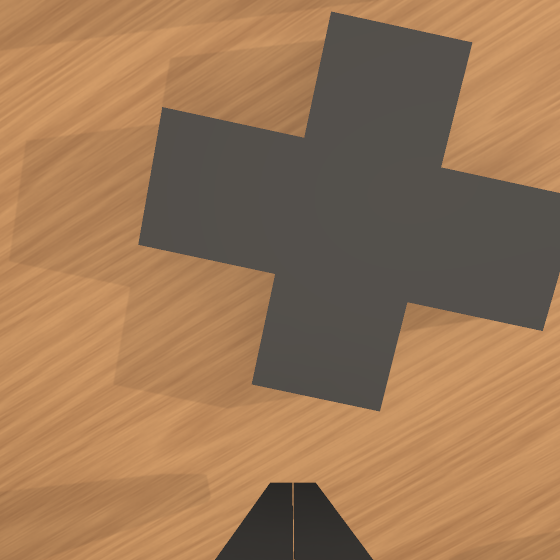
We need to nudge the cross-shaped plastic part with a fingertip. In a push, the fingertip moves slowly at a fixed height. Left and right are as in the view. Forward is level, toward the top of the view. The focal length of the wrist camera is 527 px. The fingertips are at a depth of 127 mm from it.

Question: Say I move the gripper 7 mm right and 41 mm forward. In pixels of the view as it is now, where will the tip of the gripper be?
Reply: (325, 329)

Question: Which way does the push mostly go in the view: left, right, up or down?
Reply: up

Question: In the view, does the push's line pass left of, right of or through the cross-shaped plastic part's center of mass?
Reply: Through it

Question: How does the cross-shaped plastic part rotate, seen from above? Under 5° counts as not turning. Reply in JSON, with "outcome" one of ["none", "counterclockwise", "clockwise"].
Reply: {"outcome": "none"}
